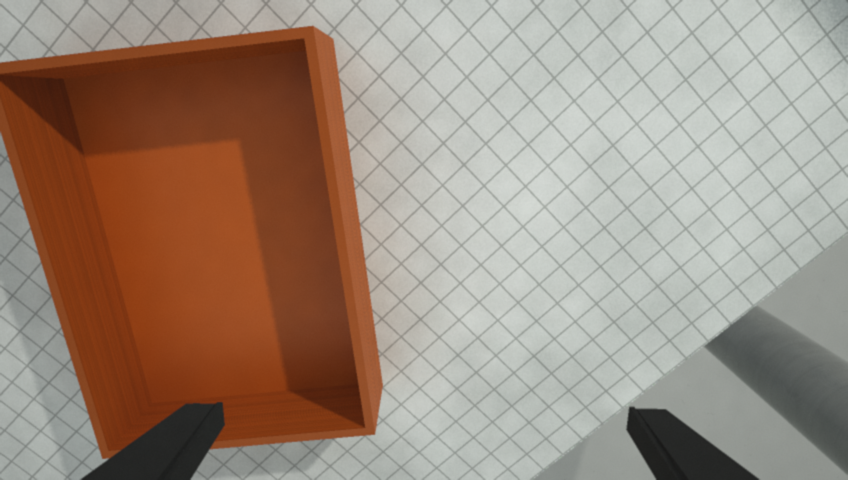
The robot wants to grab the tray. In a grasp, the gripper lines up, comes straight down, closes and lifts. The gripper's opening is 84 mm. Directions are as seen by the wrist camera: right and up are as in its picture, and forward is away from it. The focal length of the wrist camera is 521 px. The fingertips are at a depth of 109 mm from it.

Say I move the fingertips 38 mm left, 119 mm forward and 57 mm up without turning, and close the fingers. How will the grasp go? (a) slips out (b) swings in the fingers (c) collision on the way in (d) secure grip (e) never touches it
d

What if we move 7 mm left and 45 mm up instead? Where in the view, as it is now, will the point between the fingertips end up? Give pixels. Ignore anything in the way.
(389, 199)
